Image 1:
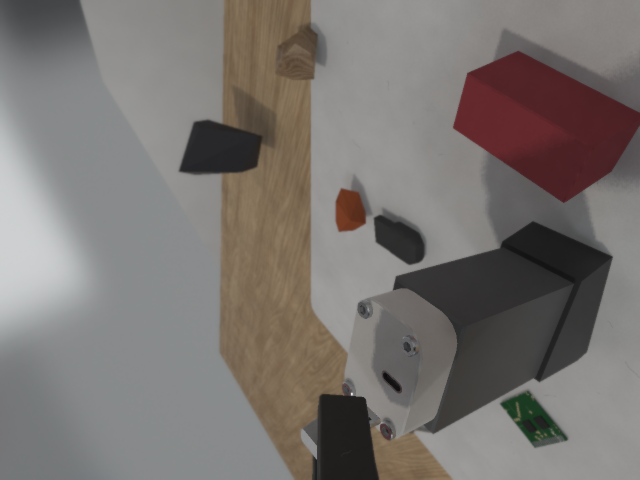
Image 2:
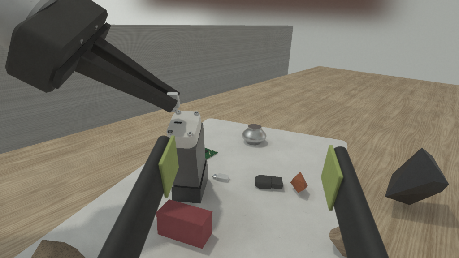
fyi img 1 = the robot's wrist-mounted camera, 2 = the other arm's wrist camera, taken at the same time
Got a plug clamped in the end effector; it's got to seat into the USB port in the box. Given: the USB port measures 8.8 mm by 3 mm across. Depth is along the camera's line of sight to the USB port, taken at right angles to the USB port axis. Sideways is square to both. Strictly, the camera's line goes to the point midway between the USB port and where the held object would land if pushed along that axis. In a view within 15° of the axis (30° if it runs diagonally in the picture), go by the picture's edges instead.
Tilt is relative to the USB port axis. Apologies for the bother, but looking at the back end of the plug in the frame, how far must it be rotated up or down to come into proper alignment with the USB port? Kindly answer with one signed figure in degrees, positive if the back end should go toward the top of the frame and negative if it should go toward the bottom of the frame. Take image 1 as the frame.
+2°
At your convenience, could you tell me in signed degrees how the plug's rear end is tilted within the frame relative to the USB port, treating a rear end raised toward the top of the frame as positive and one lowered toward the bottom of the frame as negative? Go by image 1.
-2°
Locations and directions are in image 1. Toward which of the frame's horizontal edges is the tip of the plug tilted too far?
Toward the top edge
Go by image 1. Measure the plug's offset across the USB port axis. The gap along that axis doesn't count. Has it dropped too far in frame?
Yes
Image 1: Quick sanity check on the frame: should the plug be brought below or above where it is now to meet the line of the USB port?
Above
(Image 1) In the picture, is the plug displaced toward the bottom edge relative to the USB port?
Yes
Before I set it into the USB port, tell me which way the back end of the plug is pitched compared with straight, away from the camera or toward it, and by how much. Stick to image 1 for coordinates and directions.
Away from the camera by 3°
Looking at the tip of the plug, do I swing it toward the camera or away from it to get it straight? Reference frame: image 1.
Away
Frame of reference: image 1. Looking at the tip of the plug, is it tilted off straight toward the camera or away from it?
Toward
